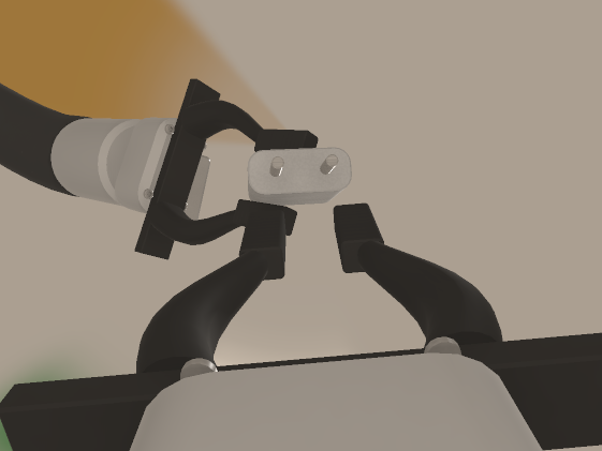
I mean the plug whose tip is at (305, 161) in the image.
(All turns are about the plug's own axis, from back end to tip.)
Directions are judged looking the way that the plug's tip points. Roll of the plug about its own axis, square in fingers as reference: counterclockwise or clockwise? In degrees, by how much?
clockwise, 20°
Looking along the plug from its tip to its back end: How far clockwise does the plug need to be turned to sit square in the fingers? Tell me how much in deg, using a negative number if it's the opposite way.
20
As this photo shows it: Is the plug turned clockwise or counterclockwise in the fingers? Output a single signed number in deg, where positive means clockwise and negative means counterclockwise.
-20
